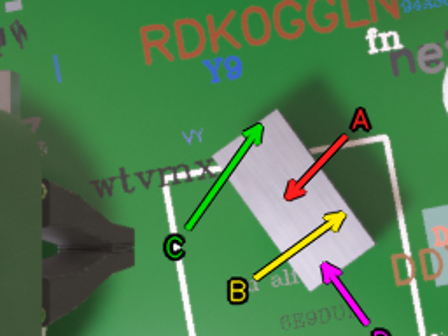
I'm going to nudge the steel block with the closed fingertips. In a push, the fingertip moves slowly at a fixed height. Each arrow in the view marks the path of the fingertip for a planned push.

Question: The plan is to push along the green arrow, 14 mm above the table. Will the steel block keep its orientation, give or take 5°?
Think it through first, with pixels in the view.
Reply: The push goes from (188, 227) to (259, 126).
In the view, it goes mostly up.
The center of mass is at (297, 201).
The push's line passes left of the center of mass.
Pushing up, left of the center of mass, turns it clockwise.
Answer: No
